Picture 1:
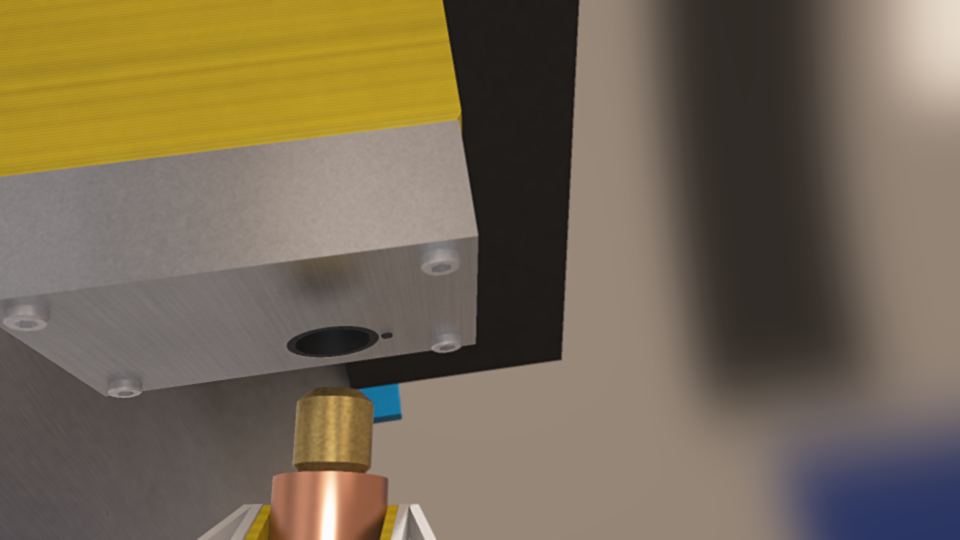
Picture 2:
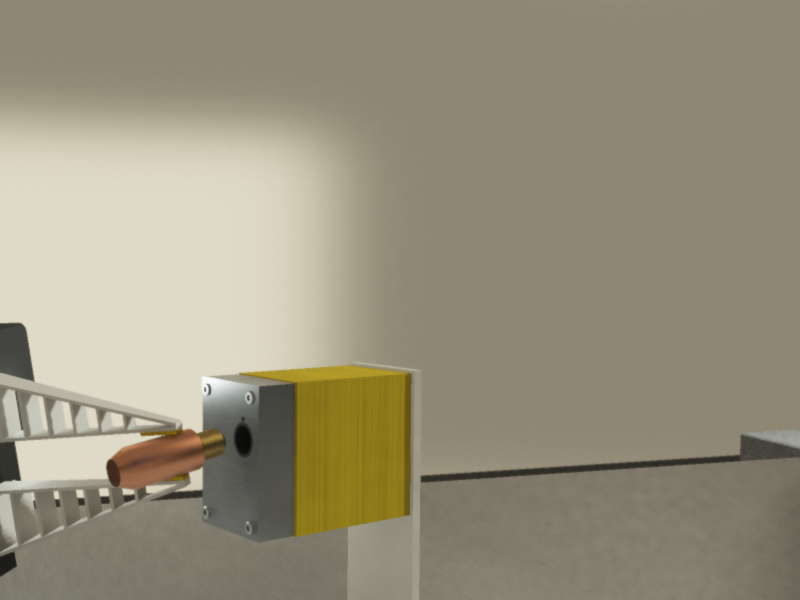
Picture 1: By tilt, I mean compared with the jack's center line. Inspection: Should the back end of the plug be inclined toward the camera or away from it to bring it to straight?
The back end should be inclined 3° toward the camera.

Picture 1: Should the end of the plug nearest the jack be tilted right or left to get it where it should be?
left

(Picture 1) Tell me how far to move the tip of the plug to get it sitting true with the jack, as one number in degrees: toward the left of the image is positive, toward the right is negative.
8°

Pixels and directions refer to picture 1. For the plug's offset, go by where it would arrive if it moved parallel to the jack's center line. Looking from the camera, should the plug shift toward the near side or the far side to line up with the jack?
Far side

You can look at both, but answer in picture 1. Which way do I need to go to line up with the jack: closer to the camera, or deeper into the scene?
Deeper into the scene.
